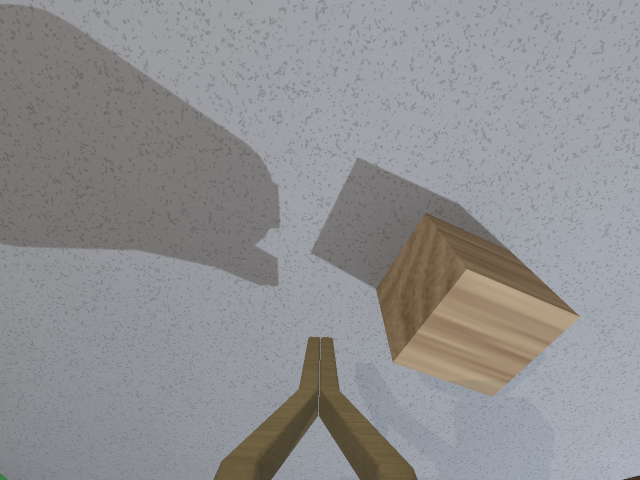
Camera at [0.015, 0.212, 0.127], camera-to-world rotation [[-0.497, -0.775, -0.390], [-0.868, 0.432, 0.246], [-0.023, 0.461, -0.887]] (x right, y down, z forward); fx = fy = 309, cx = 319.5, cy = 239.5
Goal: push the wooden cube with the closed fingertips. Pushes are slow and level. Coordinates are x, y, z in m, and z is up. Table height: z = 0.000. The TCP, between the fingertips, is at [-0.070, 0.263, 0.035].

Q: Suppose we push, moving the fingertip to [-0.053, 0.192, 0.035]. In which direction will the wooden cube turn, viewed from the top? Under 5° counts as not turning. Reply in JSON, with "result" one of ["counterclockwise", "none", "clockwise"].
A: {"result": "clockwise"}
